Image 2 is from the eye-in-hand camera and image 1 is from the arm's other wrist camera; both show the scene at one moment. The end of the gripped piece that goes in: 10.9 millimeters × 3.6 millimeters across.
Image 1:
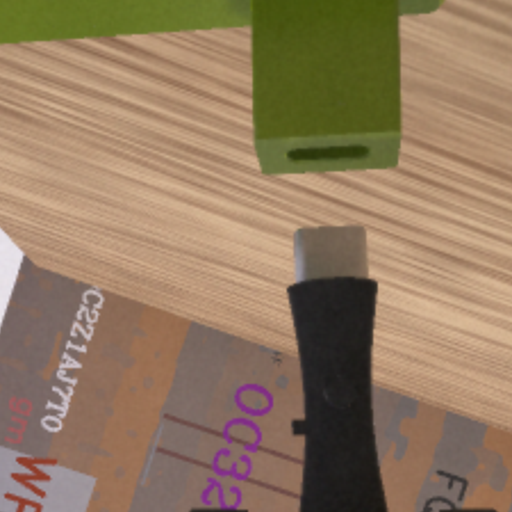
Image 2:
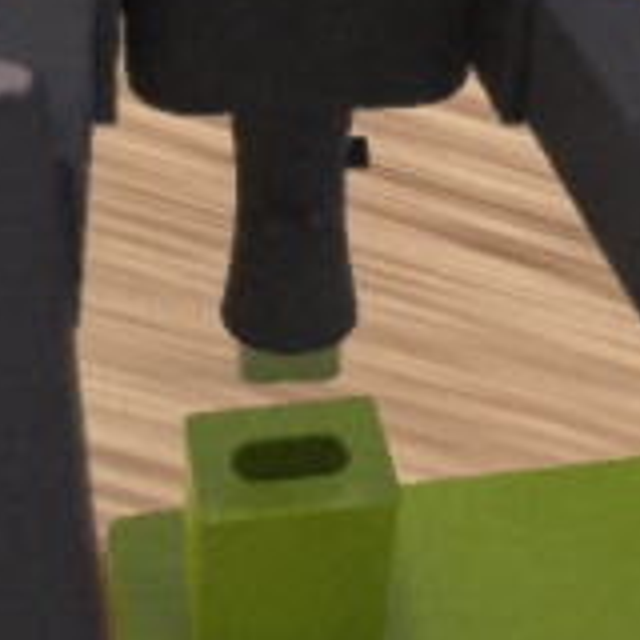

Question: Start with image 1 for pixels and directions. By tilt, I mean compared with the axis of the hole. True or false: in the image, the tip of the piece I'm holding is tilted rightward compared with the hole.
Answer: False
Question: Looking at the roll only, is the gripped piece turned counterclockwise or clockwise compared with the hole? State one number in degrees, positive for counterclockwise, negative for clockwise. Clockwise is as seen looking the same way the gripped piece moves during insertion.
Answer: -6
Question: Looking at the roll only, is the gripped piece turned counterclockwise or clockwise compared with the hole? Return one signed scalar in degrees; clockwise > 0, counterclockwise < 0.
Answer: +6
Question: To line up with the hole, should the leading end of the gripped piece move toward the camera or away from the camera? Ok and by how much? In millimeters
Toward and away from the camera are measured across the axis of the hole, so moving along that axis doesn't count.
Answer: toward, 2.9 mm
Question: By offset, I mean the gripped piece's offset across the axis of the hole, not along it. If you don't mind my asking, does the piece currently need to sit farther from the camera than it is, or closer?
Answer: closer
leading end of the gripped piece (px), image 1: (329, 230)
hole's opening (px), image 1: (328, 154)
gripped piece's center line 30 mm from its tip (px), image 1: (339, 433)
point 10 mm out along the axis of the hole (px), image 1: (329, 223)
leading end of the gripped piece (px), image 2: (288, 368)
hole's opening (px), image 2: (290, 456)
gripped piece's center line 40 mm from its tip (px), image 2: (291, 60)
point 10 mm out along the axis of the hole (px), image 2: (293, 391)
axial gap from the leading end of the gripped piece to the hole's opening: 10.0 mm
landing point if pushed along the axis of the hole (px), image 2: (285, 433)
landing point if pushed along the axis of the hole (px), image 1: (328, 162)
